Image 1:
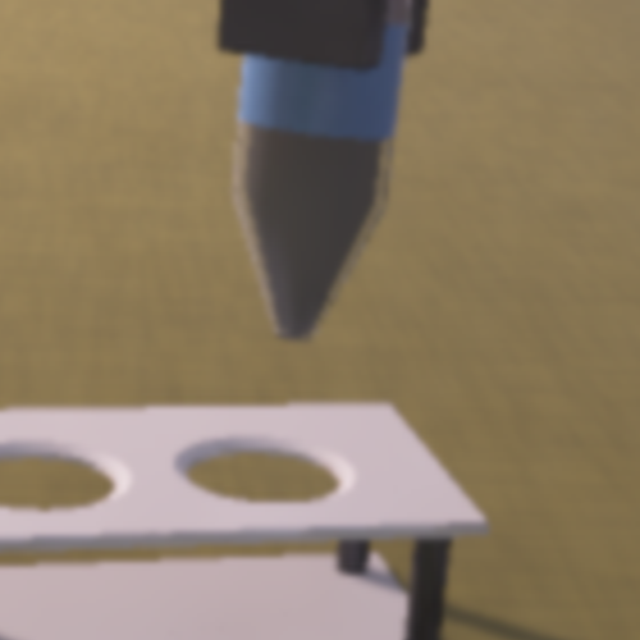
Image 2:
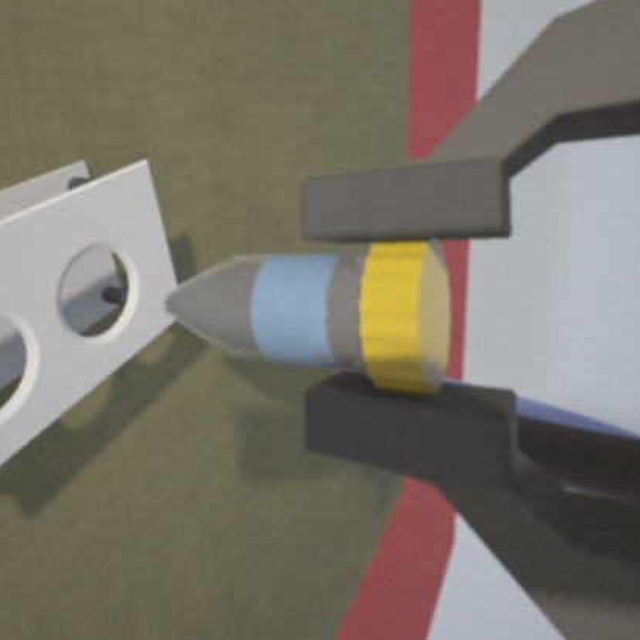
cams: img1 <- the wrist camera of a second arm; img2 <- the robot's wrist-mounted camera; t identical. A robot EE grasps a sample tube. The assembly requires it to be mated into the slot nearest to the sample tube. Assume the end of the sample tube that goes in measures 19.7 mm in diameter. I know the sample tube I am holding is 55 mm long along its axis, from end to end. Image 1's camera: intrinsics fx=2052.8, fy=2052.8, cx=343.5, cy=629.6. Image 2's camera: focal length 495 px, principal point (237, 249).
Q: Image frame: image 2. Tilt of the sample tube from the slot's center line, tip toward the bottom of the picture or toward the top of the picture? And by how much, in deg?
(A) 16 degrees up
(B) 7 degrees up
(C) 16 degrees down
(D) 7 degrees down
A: D
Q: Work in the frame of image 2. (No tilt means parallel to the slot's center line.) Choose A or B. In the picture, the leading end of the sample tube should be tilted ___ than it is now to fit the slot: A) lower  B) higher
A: B
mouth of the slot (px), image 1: (264, 468)
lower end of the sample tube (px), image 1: (294, 337)
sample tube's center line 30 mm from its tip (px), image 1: (319, 100)
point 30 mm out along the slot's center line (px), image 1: (279, 249)
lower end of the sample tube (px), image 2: (169, 302)
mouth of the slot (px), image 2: (101, 293)
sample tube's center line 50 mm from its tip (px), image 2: (405, 312)
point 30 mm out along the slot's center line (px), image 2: (203, 314)
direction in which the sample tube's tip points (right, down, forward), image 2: [-0.84, 0.03, 0.54]
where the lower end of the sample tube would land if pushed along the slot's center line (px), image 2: (110, 291)
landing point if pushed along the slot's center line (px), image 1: (284, 470)
